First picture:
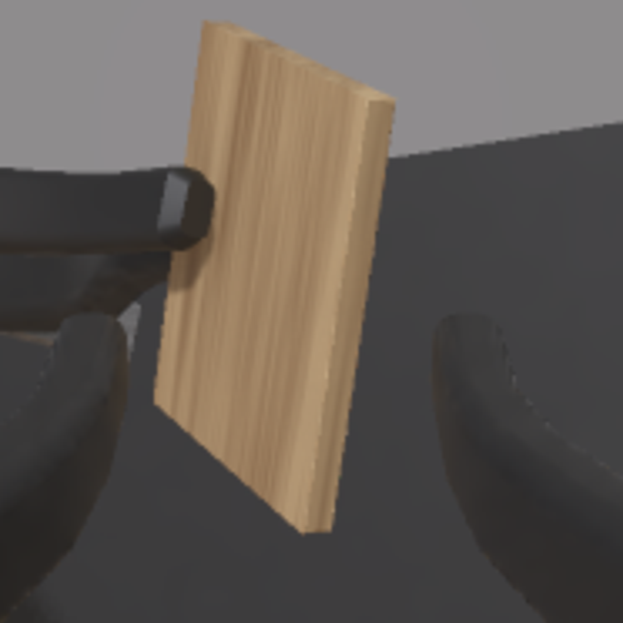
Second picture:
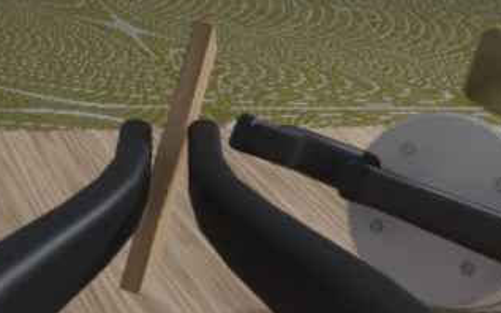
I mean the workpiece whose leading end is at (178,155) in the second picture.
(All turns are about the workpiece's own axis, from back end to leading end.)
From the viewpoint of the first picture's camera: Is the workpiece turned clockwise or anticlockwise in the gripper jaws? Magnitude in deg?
Anticlockwise, 15.6°

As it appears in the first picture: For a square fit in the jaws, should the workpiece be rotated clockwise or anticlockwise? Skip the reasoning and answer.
Clockwise

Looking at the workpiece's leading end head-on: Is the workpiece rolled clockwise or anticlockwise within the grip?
Anticlockwise
